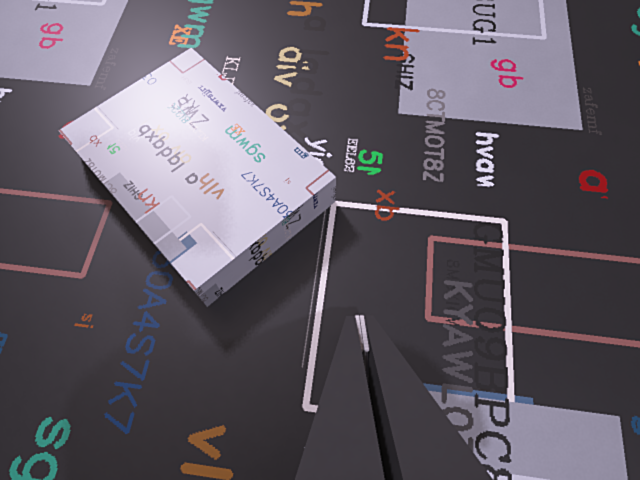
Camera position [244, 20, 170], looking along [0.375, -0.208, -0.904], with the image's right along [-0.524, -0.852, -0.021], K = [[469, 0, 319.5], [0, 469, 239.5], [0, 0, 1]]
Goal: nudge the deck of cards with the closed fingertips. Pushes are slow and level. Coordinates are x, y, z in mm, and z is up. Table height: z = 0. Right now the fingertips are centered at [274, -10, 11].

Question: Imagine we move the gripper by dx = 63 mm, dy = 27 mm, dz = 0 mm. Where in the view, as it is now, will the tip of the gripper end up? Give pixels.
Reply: [208, 227]

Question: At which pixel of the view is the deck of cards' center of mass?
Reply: [198, 166]

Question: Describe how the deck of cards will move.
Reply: It slides, and turns clockwise by about 10° (seen from above).
